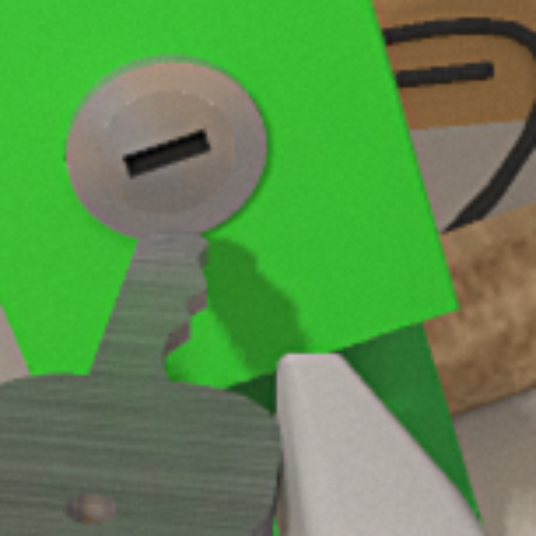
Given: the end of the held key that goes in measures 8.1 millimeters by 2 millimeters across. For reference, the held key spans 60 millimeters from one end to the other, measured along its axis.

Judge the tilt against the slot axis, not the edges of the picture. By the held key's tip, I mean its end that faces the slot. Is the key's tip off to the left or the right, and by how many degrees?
The right, 13°
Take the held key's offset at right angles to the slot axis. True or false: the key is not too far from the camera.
False
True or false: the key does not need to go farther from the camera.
True
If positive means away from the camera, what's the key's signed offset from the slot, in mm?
+6.5 mm
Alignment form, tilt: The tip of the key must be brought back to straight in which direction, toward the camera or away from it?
The tip must be brought back 11° toward the camera.
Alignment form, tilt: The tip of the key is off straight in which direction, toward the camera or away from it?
The tip is off straight by 11° away from the camera.
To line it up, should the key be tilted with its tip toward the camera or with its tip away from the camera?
Tilt it 11° with its tip toward the camera.
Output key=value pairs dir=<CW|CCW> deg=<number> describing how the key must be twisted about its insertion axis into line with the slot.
dir=CCW deg=18
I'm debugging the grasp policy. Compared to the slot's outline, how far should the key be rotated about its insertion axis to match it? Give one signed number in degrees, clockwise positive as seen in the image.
-18°
